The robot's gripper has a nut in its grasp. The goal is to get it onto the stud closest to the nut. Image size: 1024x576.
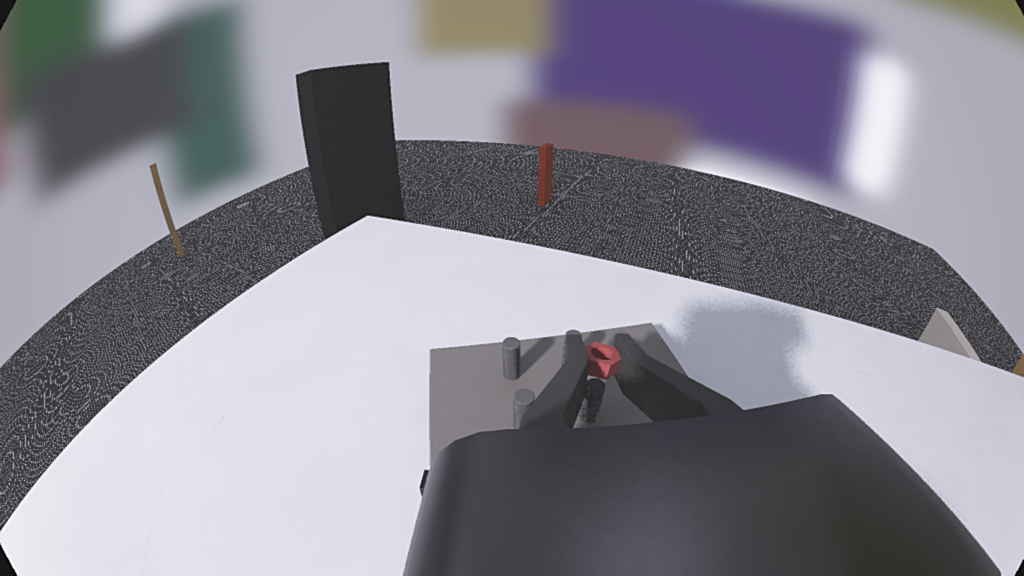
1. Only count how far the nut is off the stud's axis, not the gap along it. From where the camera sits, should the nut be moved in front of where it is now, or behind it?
in front
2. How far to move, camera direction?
0.9 mm toward the camera.
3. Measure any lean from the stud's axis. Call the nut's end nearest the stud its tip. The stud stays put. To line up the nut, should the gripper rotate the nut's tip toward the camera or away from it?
Rotate the tip 10° away from the camera.
